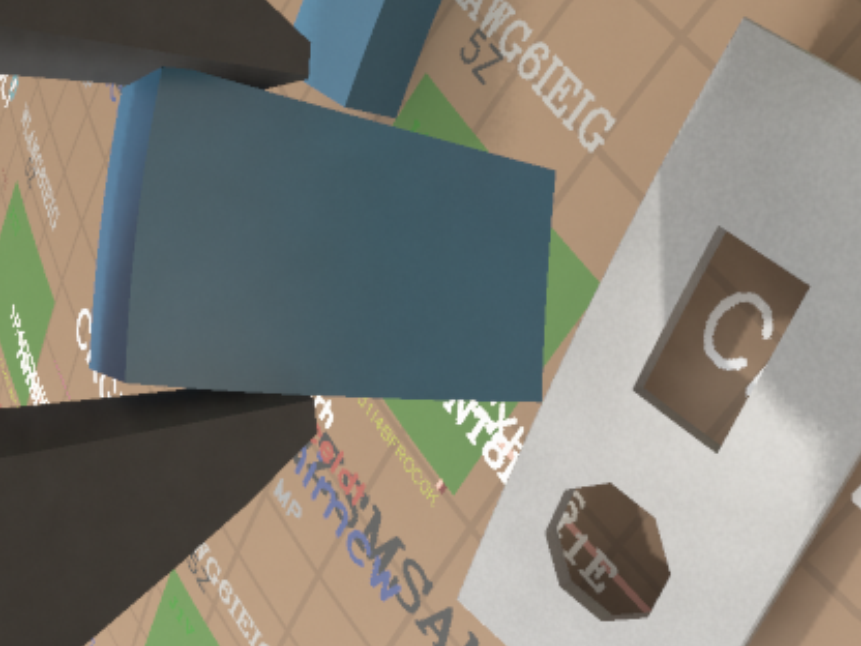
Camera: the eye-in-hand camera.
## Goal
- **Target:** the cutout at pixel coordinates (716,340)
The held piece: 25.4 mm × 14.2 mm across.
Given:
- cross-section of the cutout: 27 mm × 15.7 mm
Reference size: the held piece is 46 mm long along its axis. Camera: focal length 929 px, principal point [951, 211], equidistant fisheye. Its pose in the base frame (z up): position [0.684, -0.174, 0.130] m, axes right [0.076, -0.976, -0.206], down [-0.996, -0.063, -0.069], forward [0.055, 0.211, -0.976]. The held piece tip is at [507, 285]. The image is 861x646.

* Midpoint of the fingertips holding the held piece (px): [272, 238]
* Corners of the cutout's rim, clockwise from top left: [718, 225], [810, 286], [717, 454], [631, 389]
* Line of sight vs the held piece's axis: 52°
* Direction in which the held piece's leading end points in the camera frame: [0.41, 0.16, 0.90]
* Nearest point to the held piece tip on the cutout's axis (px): [600, 355]
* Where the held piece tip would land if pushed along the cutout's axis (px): [634, 285]
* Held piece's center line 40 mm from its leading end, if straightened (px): [217, 281]
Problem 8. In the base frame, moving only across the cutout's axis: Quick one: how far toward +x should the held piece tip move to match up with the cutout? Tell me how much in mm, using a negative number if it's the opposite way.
-6
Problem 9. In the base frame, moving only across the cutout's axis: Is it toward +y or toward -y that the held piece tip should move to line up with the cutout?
-y
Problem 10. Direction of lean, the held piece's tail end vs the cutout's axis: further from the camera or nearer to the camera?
Further
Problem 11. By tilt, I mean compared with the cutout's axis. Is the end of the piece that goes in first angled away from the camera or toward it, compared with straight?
toward
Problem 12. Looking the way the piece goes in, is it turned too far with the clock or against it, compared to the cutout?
Against it
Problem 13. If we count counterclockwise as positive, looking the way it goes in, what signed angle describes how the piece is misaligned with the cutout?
32°
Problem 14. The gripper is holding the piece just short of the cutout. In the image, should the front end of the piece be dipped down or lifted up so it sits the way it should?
up
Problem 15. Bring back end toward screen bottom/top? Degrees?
Toward screen bottom, 6°
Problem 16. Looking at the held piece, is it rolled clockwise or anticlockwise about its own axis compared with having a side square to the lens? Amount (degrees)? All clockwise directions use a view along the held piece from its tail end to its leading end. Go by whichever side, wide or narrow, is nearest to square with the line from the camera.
Anticlockwise, 5°
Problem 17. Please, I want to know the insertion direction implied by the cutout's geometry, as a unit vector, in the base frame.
[0.00, 0.00, -1.00]
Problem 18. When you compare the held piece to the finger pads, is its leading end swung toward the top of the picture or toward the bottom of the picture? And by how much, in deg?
Down, 9°
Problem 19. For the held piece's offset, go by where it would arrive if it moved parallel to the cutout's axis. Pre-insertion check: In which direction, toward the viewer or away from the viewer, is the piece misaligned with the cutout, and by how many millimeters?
Away from the viewer, 12 mm
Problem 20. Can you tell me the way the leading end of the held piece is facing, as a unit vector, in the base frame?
[-0.08, -0.22, -0.97]
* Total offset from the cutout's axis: 15 mm
